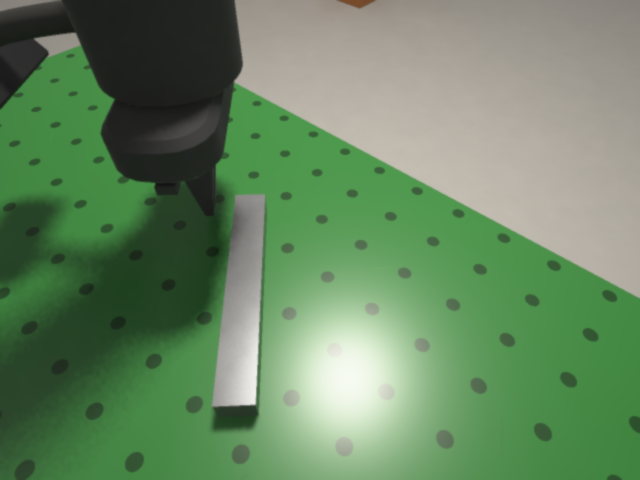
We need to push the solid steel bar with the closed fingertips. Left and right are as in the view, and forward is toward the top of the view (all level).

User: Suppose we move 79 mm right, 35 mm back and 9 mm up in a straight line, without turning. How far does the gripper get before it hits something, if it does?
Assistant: About 16 mm
